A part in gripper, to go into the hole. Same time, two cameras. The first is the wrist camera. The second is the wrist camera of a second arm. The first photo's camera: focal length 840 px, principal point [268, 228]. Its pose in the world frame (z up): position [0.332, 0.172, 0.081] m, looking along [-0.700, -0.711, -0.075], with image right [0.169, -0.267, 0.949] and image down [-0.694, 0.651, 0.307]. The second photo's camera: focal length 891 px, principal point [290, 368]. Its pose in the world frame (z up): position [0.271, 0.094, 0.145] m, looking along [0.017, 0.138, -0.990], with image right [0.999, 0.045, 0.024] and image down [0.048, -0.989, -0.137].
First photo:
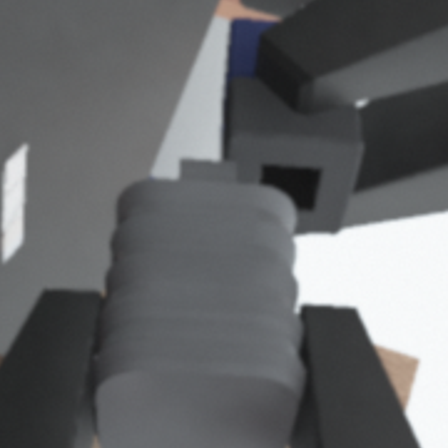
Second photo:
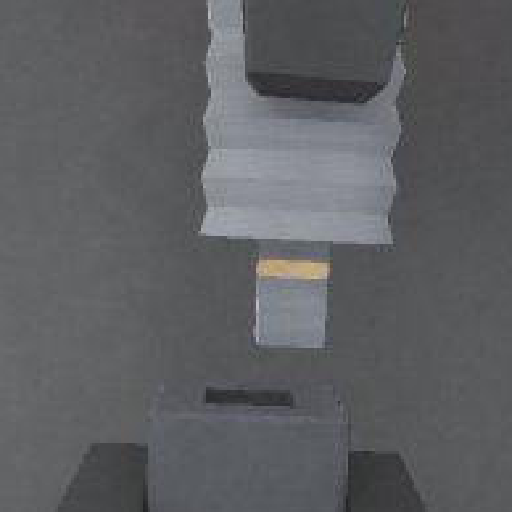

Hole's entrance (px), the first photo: [287, 189]
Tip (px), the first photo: [206, 179]
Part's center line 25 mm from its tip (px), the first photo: [197, 379]
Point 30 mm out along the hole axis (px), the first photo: [301, 424]
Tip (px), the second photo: [288, 342]
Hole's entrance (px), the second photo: [249, 396]
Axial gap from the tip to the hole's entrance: 3.2 mm
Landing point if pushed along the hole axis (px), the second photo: [286, 378]
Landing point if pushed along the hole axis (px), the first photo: [207, 159]

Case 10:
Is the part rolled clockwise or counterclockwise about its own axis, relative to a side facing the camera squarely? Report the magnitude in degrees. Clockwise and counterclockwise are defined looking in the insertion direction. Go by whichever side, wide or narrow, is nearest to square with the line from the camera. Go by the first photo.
Clockwise, 1.7 degrees

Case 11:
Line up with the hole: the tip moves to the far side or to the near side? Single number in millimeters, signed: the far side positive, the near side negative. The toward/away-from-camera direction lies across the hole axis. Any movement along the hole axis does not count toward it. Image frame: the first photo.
+4.4

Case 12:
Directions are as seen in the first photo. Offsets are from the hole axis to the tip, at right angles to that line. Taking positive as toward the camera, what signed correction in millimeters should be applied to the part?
-4.4 mm
